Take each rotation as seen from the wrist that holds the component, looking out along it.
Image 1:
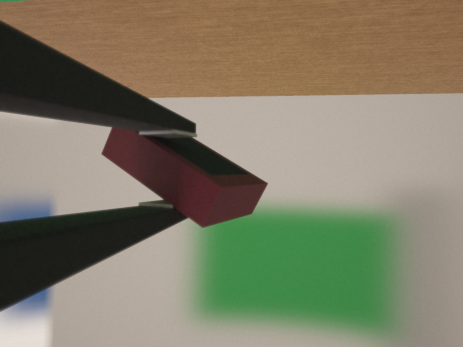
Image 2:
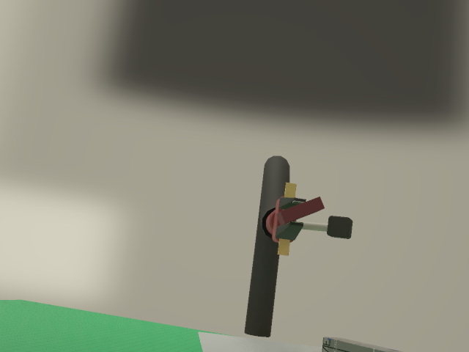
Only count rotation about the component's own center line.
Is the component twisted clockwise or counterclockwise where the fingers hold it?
Clockwise

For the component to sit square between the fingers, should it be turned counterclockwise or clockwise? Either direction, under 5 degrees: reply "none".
Counterclockwise
